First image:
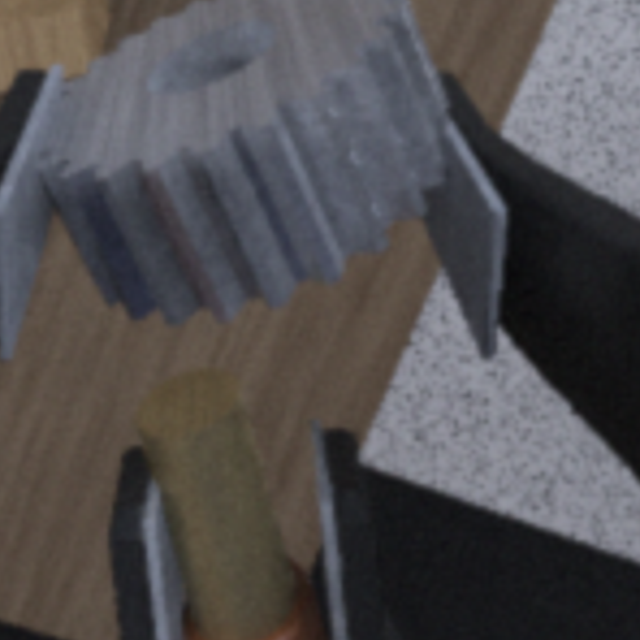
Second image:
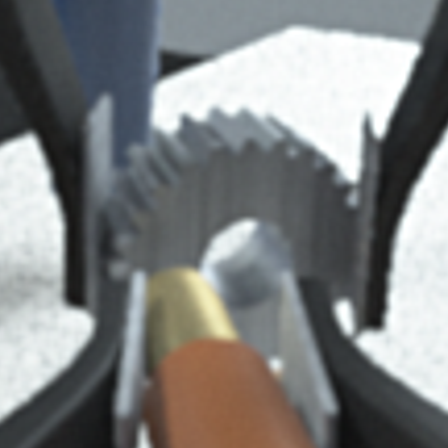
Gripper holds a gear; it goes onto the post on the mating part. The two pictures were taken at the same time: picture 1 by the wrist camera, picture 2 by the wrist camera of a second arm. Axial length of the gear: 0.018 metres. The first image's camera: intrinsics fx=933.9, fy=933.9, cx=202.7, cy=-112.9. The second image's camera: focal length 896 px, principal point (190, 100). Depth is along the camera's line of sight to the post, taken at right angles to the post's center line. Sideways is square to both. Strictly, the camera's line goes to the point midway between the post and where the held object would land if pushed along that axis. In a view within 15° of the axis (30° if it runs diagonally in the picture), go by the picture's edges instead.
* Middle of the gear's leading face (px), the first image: (268, 182)
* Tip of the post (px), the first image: (187, 401)
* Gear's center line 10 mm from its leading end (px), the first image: (236, 111)
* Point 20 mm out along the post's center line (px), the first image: (142, 244)
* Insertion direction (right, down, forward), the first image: [0.27, 0.96, 0.04]
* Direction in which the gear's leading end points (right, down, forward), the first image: [0.40, 0.90, 0.18]
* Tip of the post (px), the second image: (175, 311)
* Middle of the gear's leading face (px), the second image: (247, 266)
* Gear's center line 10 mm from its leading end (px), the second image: (228, 239)
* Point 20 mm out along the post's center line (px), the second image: (156, 262)
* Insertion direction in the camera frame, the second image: [0.17, 0.18, -0.97]
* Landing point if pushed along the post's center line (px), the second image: (283, 320)
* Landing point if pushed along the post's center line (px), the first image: (317, 356)
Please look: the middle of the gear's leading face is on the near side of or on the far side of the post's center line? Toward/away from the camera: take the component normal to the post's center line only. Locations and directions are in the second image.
Far side
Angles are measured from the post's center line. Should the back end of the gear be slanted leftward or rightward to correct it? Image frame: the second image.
It should be slanted rightward.
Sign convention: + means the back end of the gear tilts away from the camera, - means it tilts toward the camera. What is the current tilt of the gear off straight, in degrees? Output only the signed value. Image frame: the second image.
-11
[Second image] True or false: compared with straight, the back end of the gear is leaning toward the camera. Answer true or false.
true
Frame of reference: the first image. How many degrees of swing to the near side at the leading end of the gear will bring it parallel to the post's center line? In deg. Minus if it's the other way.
7
